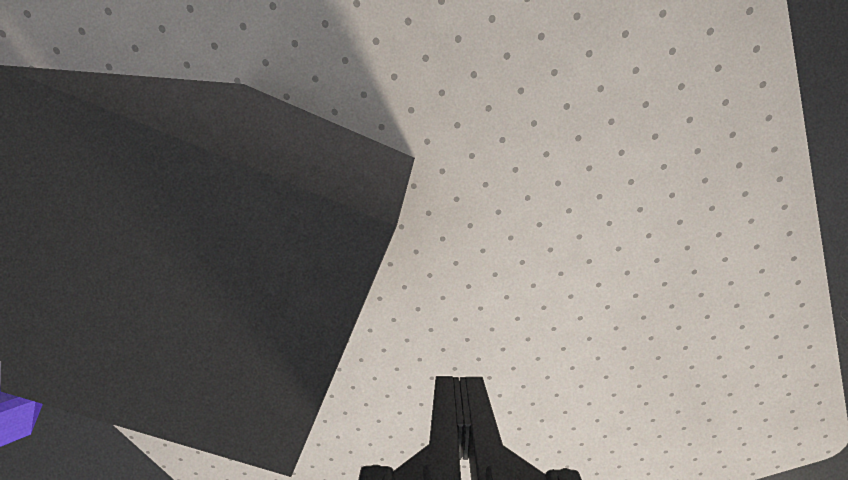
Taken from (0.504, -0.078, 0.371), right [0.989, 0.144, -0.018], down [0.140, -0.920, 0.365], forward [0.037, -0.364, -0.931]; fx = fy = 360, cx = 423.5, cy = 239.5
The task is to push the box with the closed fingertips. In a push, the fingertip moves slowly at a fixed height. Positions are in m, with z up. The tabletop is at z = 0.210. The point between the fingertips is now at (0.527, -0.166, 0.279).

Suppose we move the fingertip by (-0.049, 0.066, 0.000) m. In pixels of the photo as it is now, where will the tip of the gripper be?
(314, 170)

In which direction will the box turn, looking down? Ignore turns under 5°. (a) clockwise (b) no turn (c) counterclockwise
c

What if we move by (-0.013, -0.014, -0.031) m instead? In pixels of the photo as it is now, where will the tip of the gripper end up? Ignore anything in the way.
(415, 358)

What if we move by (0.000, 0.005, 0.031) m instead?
(471, 475)
